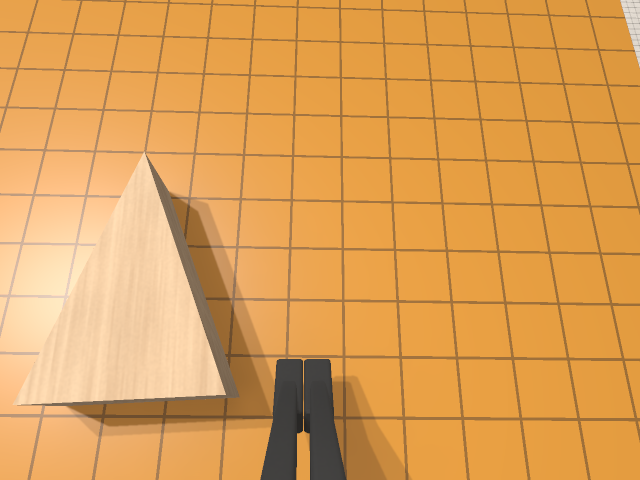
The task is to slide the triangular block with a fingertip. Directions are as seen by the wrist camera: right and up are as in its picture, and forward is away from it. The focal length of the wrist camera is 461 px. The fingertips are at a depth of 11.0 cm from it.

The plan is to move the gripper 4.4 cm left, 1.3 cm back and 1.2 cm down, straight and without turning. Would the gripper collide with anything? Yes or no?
Yes
